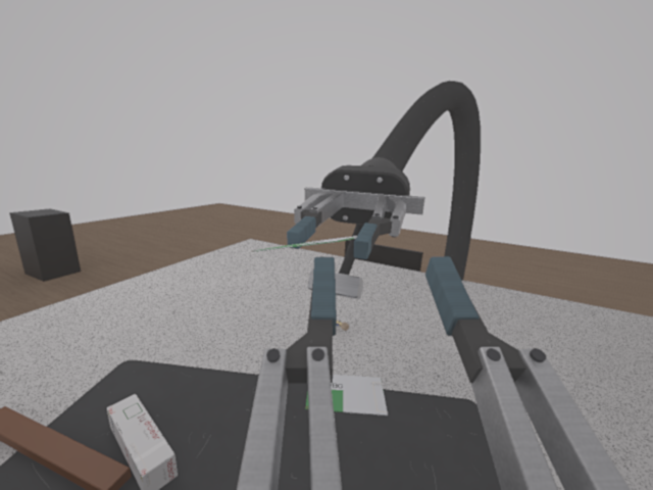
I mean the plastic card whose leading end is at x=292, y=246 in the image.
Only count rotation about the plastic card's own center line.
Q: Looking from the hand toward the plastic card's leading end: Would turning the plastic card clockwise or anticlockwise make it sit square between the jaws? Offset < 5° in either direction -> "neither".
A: anticlockwise

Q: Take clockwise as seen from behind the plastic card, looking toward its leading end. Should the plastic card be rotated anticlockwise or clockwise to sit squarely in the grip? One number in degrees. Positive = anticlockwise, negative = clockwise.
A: 14.2
